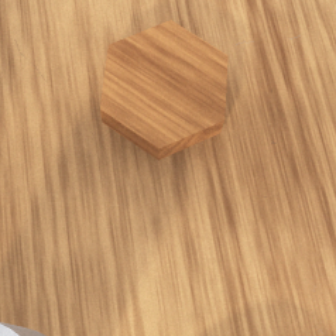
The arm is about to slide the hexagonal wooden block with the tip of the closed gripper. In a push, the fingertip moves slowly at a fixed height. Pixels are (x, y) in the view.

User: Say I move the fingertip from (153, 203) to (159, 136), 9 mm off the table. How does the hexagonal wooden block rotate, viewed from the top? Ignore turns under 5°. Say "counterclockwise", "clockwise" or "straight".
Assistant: straight
